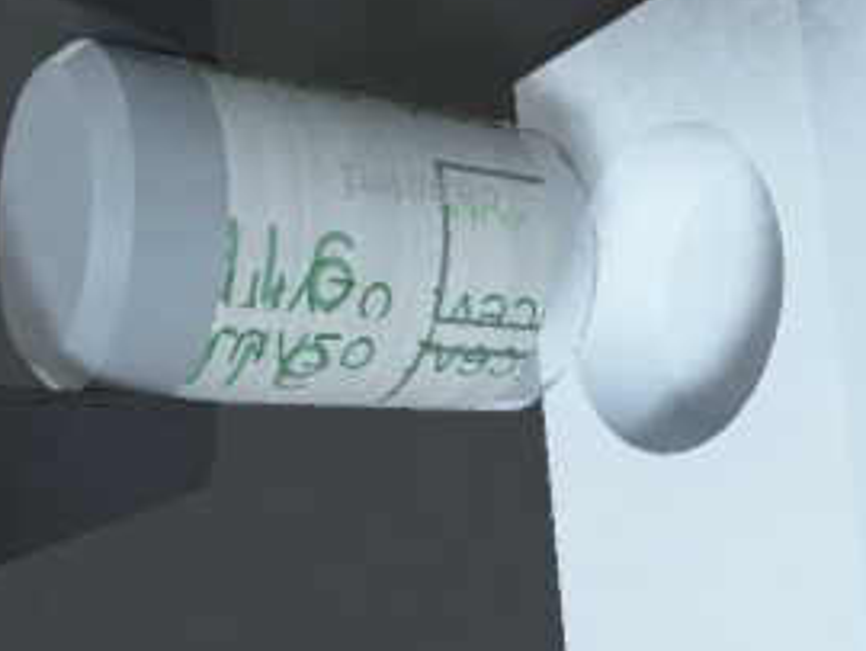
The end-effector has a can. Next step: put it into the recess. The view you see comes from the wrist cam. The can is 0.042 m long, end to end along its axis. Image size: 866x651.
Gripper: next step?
It's lined up and straight, so slide it straight in.
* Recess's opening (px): (665, 289)
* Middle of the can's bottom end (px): (526, 272)
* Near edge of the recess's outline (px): (782, 302)
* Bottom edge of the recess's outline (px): (648, 452)
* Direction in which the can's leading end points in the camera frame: [0.74, 0.00, 0.67]
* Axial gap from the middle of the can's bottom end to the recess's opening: 18 mm
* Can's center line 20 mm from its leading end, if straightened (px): (326, 250)
